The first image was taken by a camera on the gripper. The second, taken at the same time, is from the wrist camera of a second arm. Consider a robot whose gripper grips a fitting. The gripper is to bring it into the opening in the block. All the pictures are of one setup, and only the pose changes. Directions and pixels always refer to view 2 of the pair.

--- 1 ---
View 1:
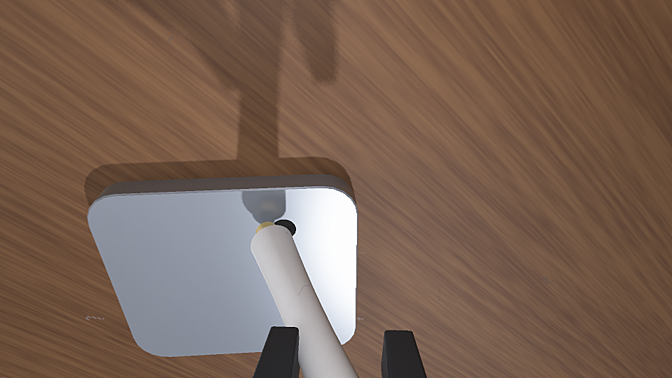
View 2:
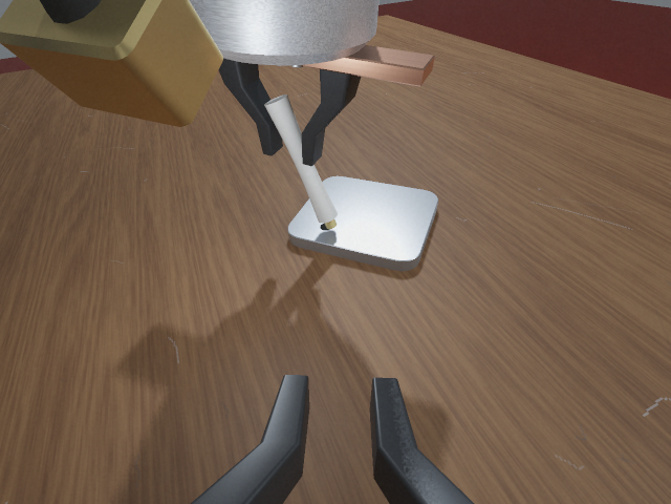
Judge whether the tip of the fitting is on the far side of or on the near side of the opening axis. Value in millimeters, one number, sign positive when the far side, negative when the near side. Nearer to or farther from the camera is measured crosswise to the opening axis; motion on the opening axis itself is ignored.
-4.0
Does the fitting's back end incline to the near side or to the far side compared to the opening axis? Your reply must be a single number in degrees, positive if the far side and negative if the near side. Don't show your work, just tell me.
9
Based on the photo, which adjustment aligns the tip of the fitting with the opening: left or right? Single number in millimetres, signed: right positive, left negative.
-3.2
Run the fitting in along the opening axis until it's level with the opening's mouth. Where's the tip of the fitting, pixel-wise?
[332, 230]

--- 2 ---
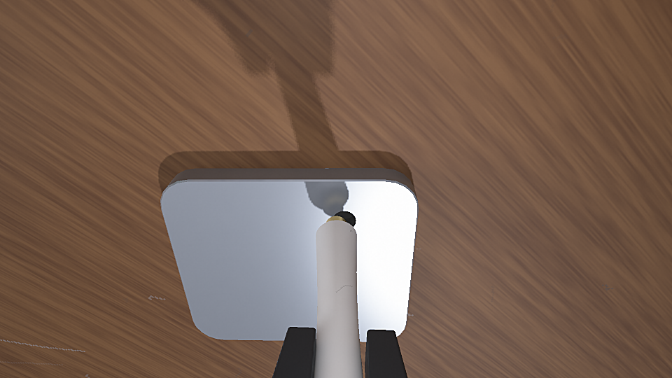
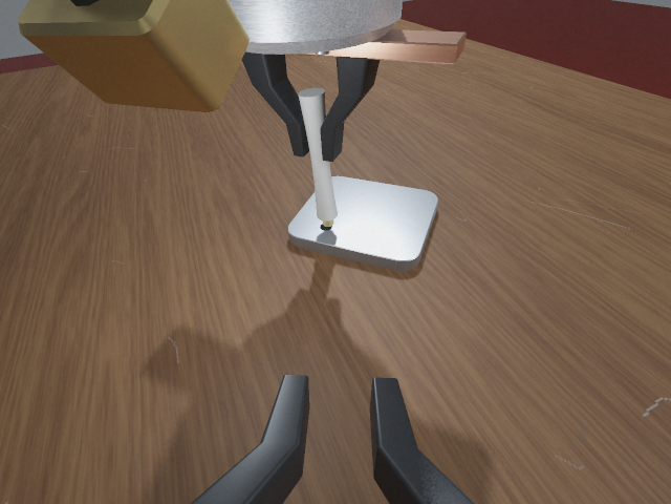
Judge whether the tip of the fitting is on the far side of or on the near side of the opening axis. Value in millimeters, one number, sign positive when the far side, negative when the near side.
-2.3
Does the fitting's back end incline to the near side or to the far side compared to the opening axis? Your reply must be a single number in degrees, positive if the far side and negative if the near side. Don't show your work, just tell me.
1
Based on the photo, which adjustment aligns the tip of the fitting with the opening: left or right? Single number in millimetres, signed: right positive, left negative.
-1.5
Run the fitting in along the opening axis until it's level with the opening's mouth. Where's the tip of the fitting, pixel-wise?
[328, 228]

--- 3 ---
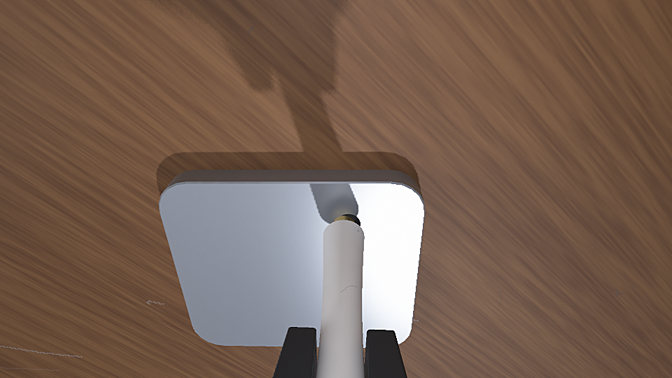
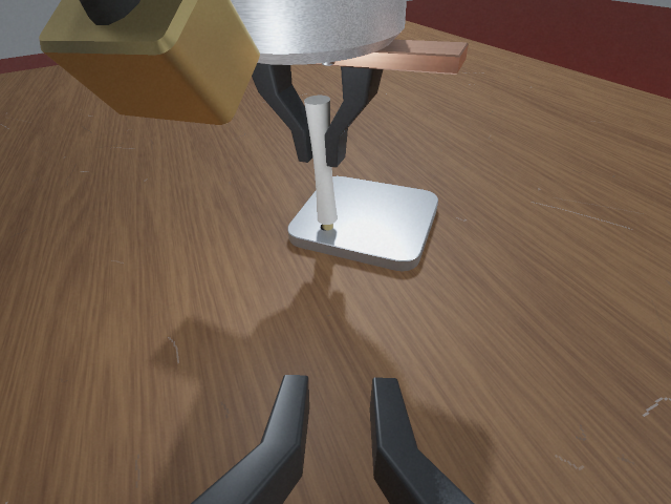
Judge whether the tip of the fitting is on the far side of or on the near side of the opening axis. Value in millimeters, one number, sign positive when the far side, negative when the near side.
-0.7
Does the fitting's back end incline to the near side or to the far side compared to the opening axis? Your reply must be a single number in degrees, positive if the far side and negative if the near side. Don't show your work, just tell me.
0
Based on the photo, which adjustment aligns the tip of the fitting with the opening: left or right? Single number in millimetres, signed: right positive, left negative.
-1.1
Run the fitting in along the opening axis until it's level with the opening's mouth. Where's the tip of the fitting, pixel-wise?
[328, 227]

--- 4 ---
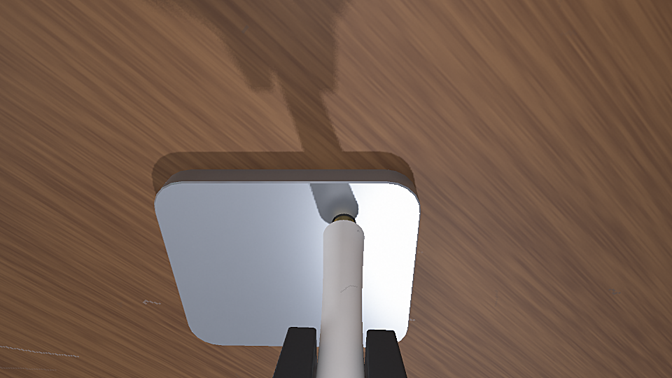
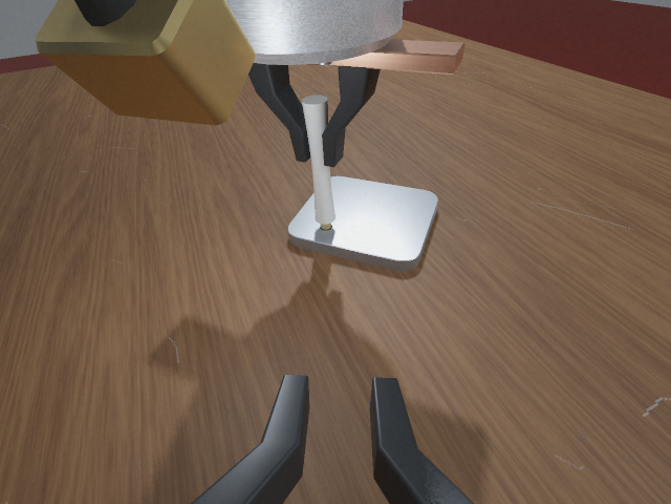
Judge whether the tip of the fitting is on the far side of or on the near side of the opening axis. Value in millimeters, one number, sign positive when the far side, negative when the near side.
0.0
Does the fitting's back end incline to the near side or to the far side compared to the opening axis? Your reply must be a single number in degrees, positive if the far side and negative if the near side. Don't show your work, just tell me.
0
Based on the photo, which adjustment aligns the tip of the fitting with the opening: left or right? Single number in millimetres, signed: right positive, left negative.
0.0
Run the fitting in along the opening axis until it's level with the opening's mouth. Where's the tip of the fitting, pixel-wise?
[326, 226]

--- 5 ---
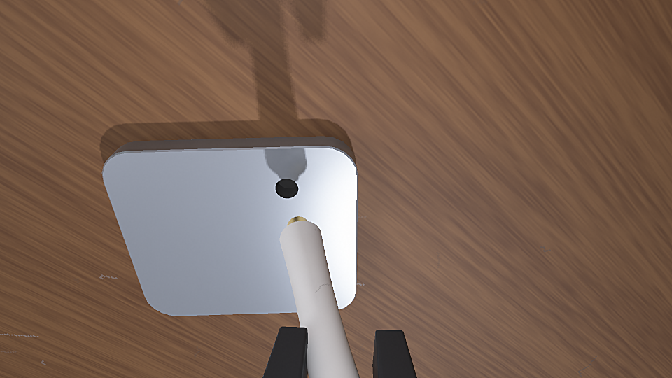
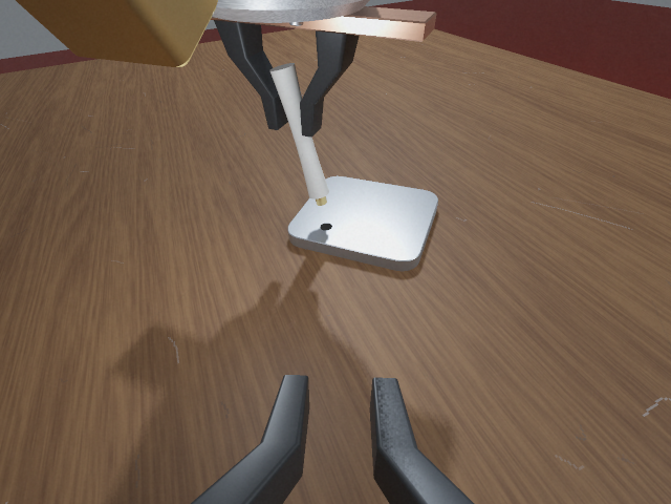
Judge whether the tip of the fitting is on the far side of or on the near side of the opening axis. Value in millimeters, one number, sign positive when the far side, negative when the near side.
6.1
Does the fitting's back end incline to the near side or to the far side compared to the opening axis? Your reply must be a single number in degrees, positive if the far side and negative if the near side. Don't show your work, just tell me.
6
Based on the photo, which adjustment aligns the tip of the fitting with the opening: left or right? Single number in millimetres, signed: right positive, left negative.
1.1
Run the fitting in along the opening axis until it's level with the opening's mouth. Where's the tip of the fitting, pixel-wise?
[323, 220]

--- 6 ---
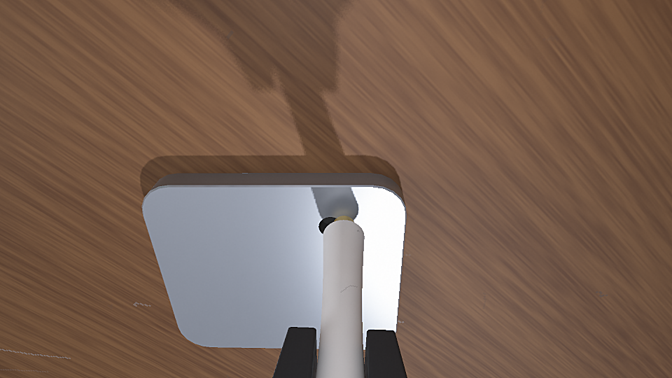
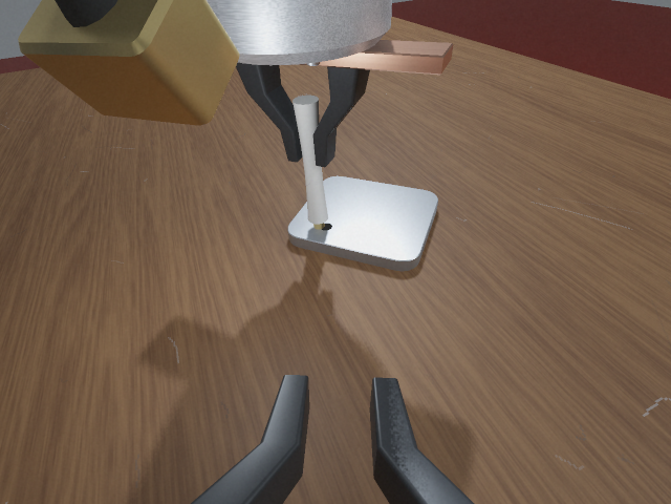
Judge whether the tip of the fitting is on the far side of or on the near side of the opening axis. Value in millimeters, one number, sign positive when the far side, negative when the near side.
0.7
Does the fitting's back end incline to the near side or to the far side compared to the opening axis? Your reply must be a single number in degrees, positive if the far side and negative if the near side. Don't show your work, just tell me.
0
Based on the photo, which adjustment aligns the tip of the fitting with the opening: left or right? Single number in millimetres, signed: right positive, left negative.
4.0
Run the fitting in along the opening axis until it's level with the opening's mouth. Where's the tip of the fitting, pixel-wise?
[319, 226]
